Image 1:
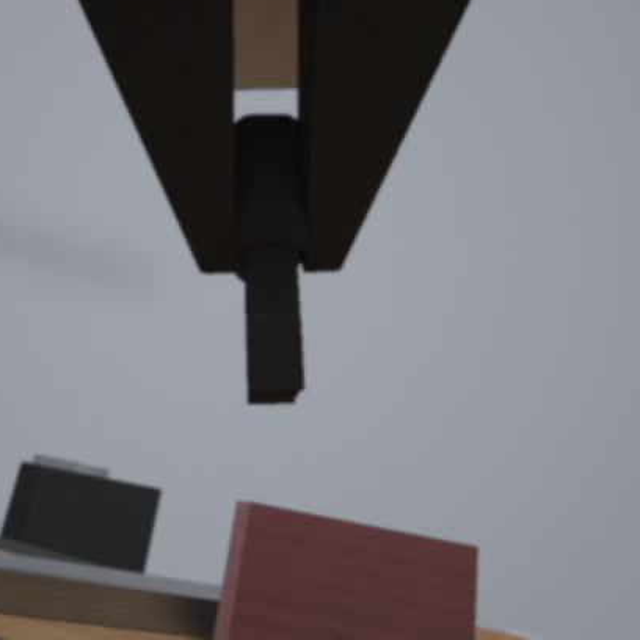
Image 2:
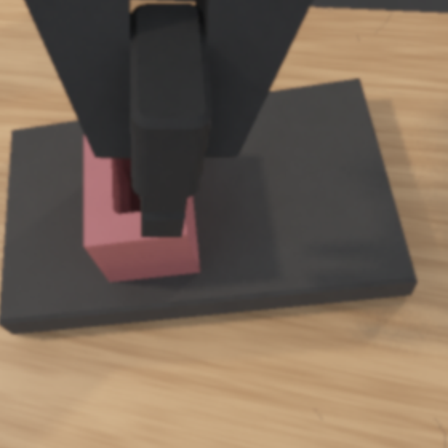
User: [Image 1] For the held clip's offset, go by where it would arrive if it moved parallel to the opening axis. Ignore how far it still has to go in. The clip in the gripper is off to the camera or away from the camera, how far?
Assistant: Away from the camera, 13.3 mm.
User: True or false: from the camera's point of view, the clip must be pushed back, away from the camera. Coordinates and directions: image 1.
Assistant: False
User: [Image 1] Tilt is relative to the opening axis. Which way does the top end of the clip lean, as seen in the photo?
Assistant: Left
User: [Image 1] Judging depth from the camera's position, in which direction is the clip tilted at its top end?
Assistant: Toward the camera's position
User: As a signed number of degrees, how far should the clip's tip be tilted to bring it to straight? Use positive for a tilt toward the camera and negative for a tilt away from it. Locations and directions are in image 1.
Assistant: +2°
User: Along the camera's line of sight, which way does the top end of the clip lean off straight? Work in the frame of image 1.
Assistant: Toward the camera
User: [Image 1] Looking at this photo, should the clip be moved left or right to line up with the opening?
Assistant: It should be moved right.
